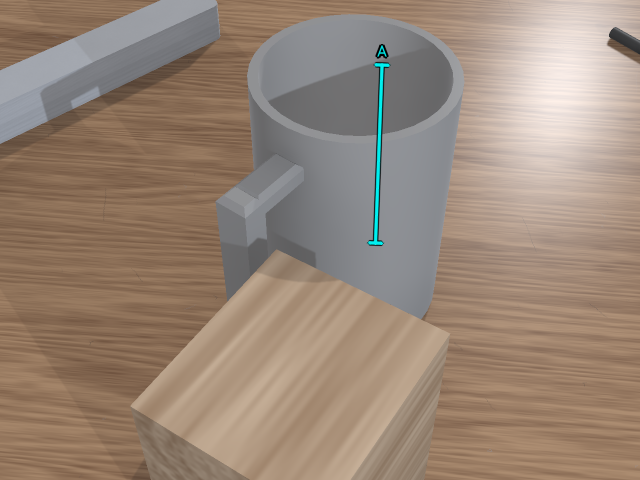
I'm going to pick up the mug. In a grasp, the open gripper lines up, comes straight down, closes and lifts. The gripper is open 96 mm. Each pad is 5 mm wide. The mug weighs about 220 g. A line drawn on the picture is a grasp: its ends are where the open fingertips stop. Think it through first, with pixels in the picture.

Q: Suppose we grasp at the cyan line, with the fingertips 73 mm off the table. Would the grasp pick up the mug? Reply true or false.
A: Open fingertips: [375, 243] and [382, 65]
Way in: clear.
The fingers overlap it by 30 mm from their tips.
Width at the pads: 69 mm
Once gripped, the pads press on it about 10° from head-on.
Weight: about 220 g
Center of mass: [340, 209], 13 mm horizontally from the middle of where it's gripped
The pads can hold that.
Answer: true
